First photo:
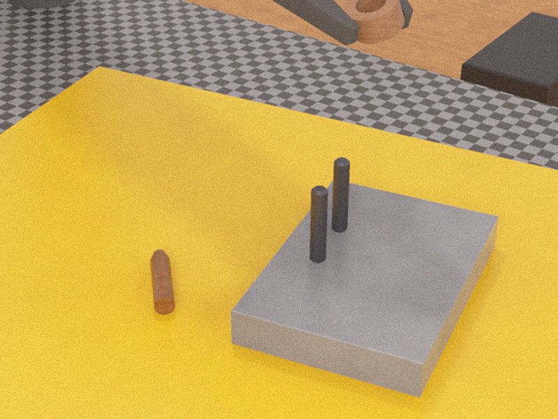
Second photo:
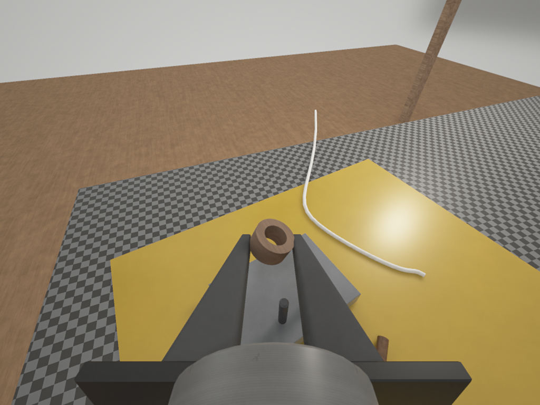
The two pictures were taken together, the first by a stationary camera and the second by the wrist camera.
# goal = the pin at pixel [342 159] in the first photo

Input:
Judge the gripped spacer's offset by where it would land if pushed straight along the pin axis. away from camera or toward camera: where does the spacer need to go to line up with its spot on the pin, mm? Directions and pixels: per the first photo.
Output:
toward camera, 4 mm
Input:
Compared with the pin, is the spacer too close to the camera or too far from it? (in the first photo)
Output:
Too far
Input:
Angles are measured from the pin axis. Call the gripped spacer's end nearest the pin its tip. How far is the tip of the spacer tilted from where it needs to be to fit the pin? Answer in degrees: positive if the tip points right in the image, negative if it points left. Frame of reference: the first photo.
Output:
+16°
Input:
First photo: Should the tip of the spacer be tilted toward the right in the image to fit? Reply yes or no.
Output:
no
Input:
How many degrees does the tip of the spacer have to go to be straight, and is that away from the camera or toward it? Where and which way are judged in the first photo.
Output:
14°, toward the camera
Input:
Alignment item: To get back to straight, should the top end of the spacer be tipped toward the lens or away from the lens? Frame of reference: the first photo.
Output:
The top end should be tipped 14° away from the lens.
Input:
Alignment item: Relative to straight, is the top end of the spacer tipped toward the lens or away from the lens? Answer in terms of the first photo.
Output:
The top end is tipped 14° toward the lens.
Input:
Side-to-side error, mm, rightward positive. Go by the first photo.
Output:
14 mm
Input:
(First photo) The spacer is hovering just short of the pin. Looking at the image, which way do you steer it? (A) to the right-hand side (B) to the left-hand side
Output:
B
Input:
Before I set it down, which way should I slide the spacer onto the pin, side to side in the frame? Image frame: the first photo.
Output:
Left
